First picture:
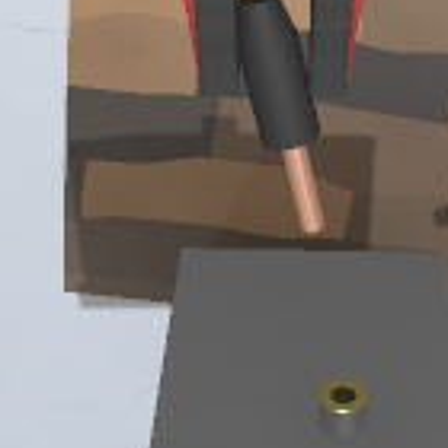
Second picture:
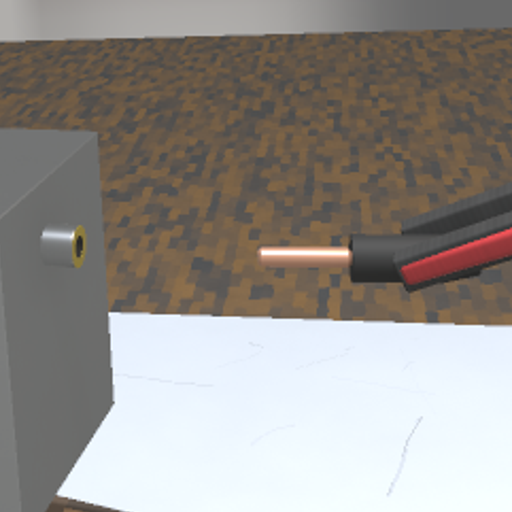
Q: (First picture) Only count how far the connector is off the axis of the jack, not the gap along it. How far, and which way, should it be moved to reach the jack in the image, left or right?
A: 6 mm right

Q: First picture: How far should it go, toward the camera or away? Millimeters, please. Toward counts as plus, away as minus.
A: +2 mm

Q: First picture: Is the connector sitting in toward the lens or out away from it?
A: out

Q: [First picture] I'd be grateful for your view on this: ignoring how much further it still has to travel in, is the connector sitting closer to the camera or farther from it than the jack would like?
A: farther

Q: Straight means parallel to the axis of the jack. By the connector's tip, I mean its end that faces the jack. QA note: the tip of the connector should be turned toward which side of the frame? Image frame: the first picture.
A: Left

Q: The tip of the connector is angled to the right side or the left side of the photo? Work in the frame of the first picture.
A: It is angled to the right side.
